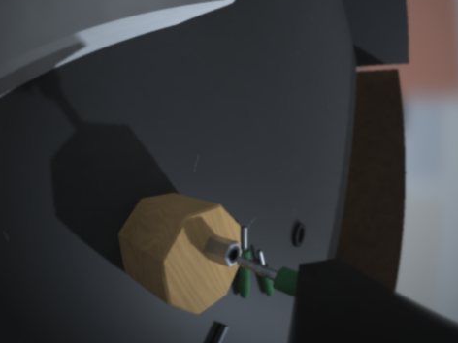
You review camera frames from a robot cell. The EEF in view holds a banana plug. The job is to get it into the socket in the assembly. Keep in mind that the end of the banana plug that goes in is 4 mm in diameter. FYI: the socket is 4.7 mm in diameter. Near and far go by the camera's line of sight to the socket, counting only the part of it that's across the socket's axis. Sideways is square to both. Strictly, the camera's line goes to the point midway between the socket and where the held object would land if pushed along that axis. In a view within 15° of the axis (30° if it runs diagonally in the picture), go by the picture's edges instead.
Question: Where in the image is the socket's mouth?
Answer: (234, 254)
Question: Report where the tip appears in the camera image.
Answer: (238, 259)
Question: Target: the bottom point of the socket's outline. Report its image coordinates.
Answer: (232, 260)
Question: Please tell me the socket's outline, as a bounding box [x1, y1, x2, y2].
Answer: [230, 249, 237, 260]
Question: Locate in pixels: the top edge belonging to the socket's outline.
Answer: (236, 249)
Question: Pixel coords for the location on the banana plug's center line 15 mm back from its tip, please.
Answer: (272, 274)
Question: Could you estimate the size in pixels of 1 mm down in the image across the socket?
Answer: 2.5
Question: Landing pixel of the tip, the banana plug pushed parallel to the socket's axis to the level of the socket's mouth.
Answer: (235, 258)
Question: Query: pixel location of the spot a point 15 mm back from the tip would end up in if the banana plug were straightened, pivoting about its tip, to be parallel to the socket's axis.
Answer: (273, 269)
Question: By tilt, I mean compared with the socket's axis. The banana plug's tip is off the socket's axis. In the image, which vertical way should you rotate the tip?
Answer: Down
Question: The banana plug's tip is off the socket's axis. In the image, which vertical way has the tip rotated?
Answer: Up
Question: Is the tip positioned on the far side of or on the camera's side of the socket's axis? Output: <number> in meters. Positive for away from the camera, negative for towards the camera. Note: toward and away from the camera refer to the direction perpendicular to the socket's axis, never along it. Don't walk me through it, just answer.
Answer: +0.0018
